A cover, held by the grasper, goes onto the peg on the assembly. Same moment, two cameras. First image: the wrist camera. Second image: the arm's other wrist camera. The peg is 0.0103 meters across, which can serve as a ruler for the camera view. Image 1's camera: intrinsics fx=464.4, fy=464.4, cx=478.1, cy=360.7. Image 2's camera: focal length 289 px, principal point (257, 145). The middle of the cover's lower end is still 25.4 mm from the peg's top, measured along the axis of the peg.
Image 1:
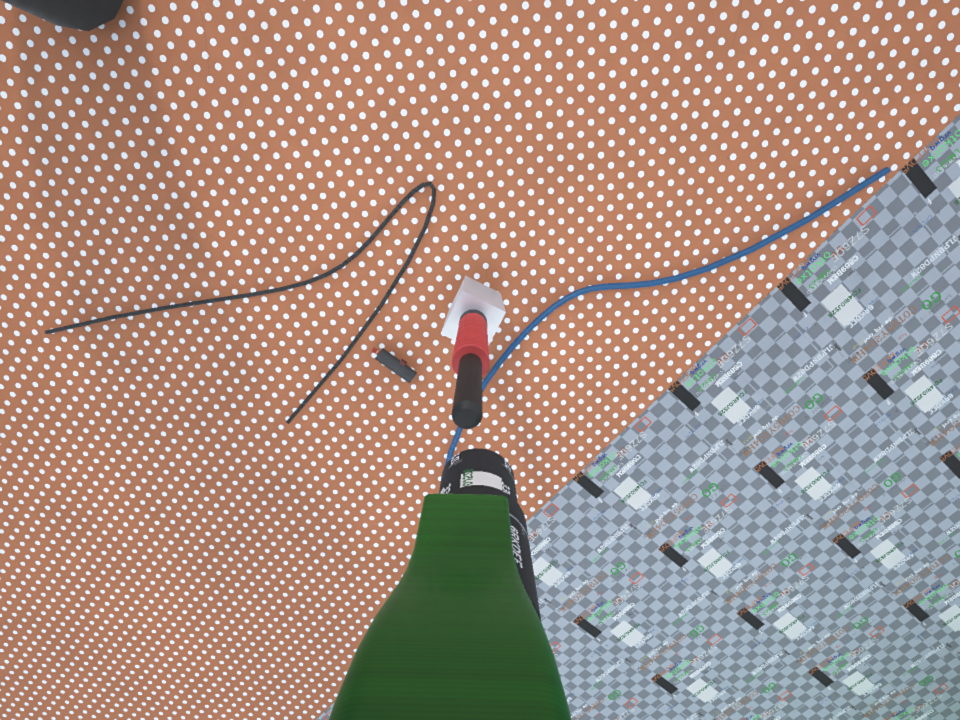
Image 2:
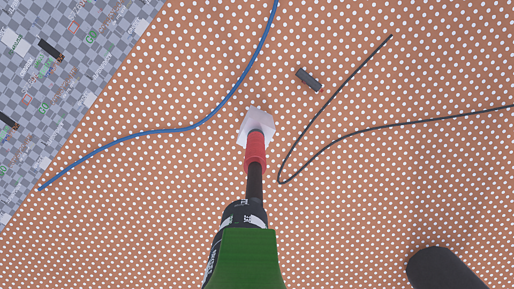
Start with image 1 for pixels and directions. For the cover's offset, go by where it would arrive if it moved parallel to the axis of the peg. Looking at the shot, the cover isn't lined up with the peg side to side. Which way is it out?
Right
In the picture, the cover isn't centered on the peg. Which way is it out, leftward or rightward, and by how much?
Rightward, 4.0 mm
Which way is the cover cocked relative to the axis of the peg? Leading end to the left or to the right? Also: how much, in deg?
0°
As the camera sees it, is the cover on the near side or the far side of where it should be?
the far side
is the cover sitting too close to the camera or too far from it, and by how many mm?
too far from the camera, 8.0 mm
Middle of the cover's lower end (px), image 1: (477, 480)
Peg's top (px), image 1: (466, 417)
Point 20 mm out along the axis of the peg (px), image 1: (465, 445)
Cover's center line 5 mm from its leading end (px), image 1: (477, 490)
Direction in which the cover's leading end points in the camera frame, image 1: [0.00, -0.29, 0.96]
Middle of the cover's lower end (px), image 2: (244, 219)
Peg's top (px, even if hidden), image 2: (253, 207)
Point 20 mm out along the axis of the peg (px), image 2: (253, 228)
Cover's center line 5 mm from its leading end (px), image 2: (244, 225)
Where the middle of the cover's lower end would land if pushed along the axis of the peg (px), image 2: (246, 193)
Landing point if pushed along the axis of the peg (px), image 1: (478, 439)
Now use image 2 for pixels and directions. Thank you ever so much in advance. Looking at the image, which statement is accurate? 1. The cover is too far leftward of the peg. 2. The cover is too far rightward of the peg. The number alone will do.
1
